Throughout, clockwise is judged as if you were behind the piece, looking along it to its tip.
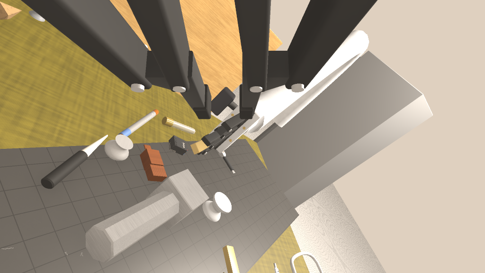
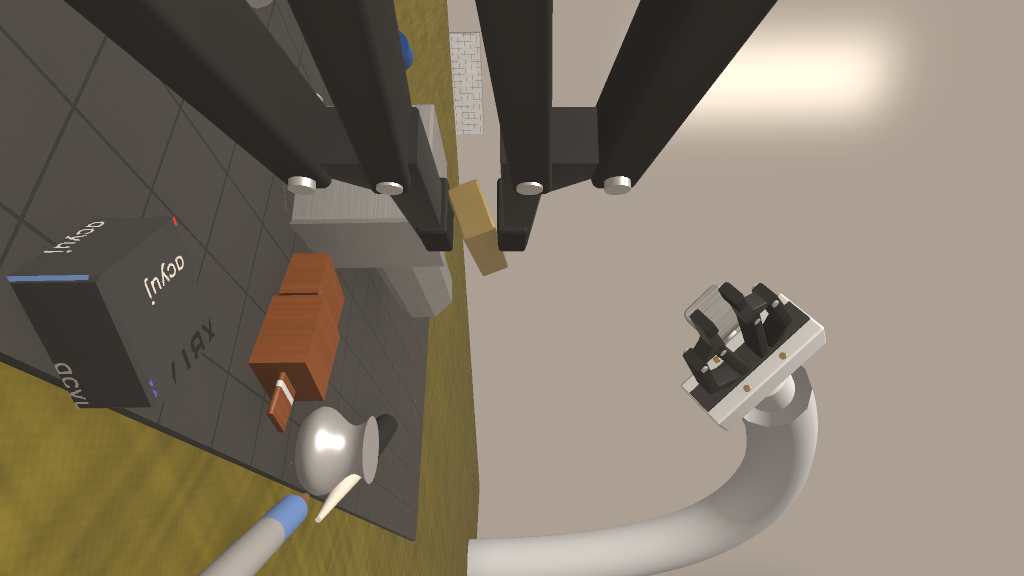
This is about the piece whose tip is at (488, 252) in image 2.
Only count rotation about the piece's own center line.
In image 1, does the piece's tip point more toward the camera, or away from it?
toward

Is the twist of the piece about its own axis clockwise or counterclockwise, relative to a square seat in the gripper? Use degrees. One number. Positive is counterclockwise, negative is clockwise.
19.8

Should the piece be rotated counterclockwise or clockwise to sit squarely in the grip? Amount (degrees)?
19.8° clockwise
